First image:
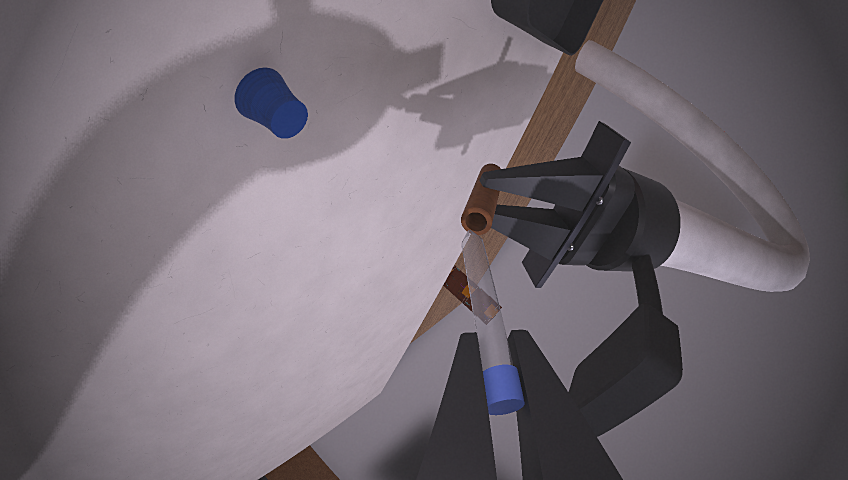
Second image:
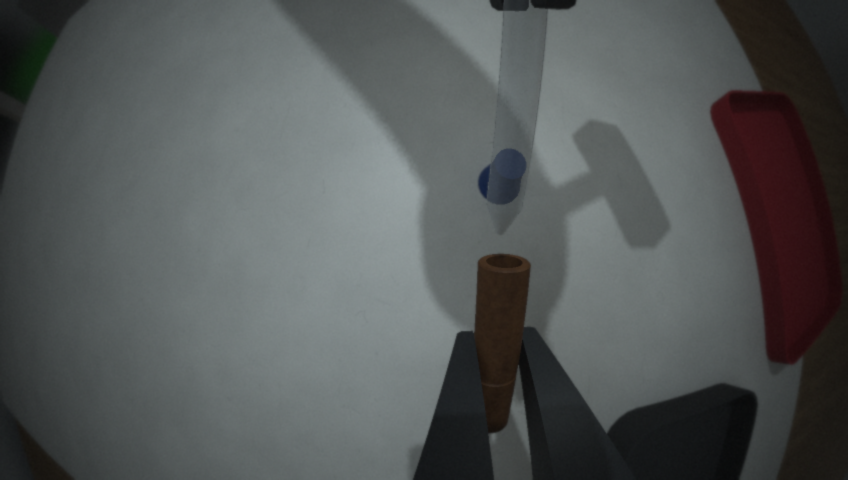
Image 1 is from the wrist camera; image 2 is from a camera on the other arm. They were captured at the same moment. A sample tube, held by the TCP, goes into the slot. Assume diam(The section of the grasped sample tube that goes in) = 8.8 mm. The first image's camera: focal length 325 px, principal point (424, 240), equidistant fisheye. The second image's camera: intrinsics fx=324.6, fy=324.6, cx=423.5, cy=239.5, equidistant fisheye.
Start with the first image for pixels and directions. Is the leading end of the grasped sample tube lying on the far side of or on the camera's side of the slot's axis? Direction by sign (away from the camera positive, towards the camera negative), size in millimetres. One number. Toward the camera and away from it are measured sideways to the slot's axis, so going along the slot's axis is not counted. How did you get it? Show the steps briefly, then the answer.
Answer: The first image: tip at (469, 232), slot at (476, 222)
The second image: tip at (499, 232), slot at (504, 261)
Let g be the gap along the axis, d the offset away from the first image's camera, and s the offset to the right in the first image
s ≈ -1.2 mm
In the first image it looks 4.8 mm out along the axis: 0.51 g + 0.86 d + 0.01 s = 4.8
In the second image it looks 7.2 mm out along the axis: 0.94 g - 0.12 d - 0.31 s = 7.2
Solving: g = 7.4 mm, d = 1.2 mm
Final answer: 1.2

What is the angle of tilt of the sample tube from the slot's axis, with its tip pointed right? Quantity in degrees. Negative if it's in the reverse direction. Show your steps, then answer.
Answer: Tip at (469, 232)
50 mm back along its center line: (490, 331)
If it were straight, that would be at (437, 319)
The difference has a component of 54.0 px right
At about 3.34 px/mm, that's 54.0 / 3.34 = 16.2 mm
Its back end leans asin(16.2 / 50) = 19° that way, so its tip points left
Final answer: -19

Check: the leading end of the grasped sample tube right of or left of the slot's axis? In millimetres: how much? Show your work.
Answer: Tip at (469, 232), slot at (476, 222)
Gap along the axis ≈ 7.4 mm
Pushed straight in, it lands at (472, 223)
Its miss has a component of 2.8 px left
Scale that way ≈ 2.32 px/mm
Offset = 2.8 / 2.32 = 1.2 mm
Final answer: left, 1.2 mm
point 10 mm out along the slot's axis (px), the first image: (472, 234)
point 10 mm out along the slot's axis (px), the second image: (506, 223)
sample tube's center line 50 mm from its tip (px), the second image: (525, 19)
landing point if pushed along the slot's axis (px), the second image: (498, 260)

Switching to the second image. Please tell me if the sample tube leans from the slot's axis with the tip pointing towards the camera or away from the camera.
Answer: away

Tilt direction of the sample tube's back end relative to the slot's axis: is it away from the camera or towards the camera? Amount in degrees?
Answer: towards, 18 deg
